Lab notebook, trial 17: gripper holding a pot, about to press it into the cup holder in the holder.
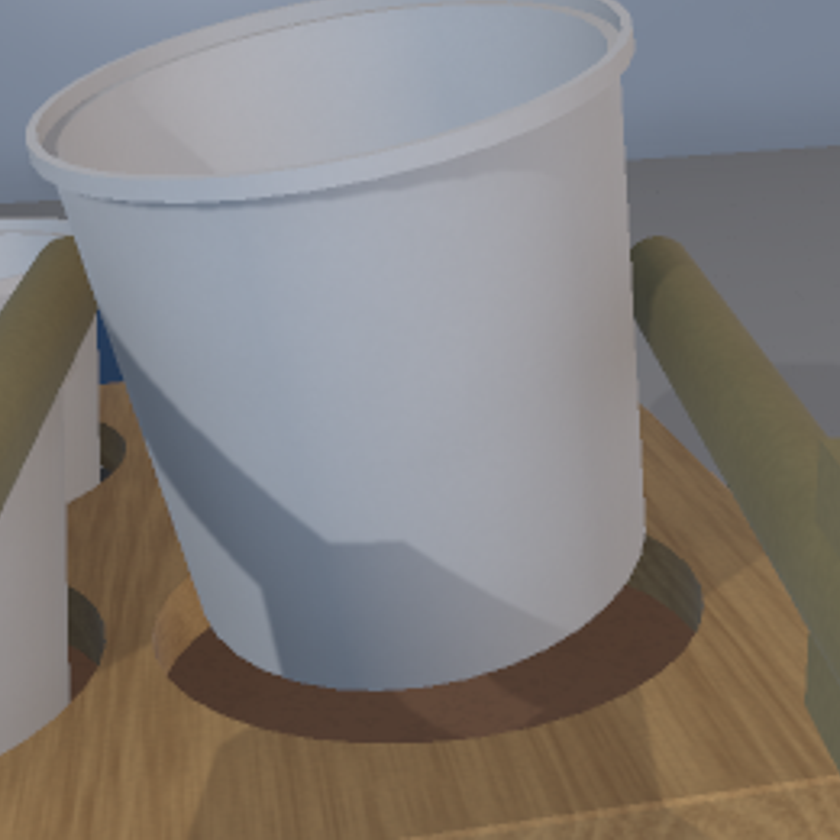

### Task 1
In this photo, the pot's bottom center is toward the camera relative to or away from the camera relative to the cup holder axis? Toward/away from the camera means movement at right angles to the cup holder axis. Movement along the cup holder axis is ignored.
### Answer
toward
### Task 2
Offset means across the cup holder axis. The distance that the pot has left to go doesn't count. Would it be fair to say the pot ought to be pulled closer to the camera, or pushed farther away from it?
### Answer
pushed
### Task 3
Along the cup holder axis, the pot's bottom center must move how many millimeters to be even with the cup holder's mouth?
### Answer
7.8 mm
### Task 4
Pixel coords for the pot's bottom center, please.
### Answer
[419, 539]
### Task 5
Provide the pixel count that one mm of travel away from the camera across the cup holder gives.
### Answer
4.0
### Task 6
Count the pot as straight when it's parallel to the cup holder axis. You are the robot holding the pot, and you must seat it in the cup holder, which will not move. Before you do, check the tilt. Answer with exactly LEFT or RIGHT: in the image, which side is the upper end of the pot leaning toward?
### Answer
LEFT
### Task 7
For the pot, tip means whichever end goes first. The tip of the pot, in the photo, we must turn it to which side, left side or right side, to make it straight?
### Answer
left
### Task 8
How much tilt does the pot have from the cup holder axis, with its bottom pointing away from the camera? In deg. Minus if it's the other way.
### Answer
11
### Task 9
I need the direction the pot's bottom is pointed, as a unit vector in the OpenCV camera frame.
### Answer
[0.18, 0.95, 0.26]
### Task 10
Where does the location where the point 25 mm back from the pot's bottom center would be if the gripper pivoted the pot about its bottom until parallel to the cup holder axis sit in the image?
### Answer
[399, 307]
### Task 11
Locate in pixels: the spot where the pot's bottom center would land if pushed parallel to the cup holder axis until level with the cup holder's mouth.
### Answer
[425, 610]
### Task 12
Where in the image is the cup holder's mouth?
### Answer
[425, 600]
